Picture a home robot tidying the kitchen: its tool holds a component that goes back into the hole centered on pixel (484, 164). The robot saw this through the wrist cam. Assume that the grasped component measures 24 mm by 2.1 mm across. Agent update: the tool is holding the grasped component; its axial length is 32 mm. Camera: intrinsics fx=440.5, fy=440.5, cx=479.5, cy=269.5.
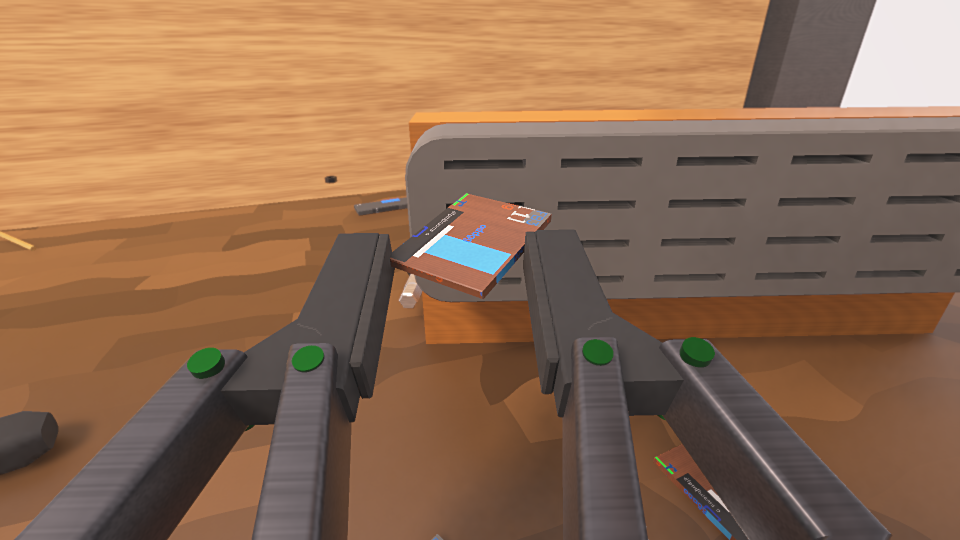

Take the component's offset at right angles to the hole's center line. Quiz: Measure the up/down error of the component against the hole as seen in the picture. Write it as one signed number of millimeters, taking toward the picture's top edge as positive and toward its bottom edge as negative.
-3.7 mm
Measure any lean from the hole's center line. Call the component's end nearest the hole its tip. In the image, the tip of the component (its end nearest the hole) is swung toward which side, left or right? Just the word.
right
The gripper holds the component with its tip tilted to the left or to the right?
The tip is tilted to the right.
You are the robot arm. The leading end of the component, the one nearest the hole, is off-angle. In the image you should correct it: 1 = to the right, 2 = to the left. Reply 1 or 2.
2
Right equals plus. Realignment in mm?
-4.6 mm
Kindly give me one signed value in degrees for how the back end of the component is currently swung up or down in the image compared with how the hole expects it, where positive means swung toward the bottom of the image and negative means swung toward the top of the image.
+11°
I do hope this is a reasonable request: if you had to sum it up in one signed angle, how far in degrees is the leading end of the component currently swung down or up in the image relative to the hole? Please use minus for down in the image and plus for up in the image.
+11°
